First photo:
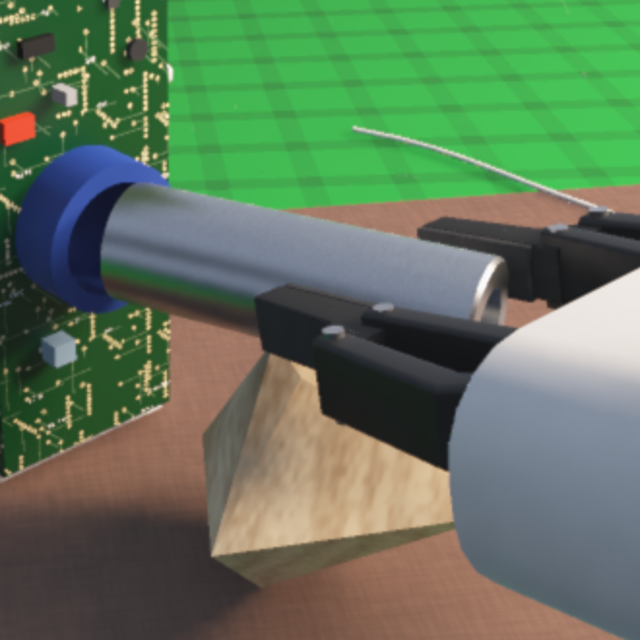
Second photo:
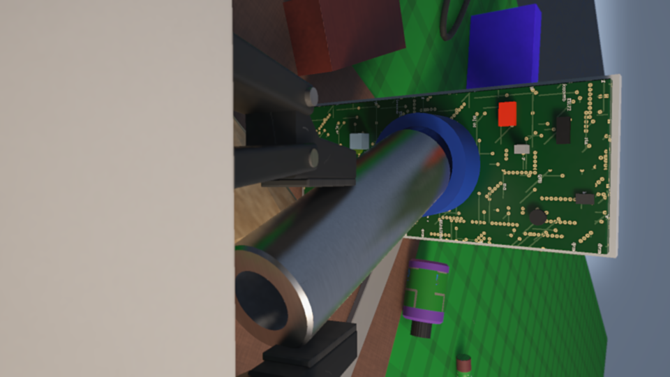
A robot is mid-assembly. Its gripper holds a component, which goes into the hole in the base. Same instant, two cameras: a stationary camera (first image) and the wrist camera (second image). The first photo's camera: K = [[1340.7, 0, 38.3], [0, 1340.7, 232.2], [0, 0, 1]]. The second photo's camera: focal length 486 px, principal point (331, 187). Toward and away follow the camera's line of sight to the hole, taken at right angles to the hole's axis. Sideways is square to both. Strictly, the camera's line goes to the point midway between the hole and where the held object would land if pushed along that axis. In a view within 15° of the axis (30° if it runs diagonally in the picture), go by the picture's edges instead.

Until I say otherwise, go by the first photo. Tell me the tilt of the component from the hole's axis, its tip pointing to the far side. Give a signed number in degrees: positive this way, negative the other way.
-16

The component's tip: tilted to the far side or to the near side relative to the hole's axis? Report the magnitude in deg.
near side, 16°

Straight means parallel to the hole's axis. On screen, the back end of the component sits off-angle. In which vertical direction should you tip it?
Down

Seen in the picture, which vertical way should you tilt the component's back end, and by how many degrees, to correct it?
Down, 13°

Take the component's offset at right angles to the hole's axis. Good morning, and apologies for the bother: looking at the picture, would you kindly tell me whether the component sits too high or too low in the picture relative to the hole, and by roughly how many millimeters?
Too high, by 2 mm
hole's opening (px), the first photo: (115, 239)
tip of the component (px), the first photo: (132, 241)
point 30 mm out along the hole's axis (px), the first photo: (186, 277)
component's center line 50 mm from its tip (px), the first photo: (299, 281)
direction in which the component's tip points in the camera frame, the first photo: [-0.83, -0.20, 0.52]
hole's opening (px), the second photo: (415, 165)
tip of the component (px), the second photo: (411, 167)
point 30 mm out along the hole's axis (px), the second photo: (380, 166)
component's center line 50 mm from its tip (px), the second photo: (351, 220)
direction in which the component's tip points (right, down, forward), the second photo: [0.54, -0.40, 0.74]
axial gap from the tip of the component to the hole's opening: 6 mm
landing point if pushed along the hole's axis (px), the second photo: (418, 167)
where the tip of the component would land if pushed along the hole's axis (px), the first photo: (118, 234)

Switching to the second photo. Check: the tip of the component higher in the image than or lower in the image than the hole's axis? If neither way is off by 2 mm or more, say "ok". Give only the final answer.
ok

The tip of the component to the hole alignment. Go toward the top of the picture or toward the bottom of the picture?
up
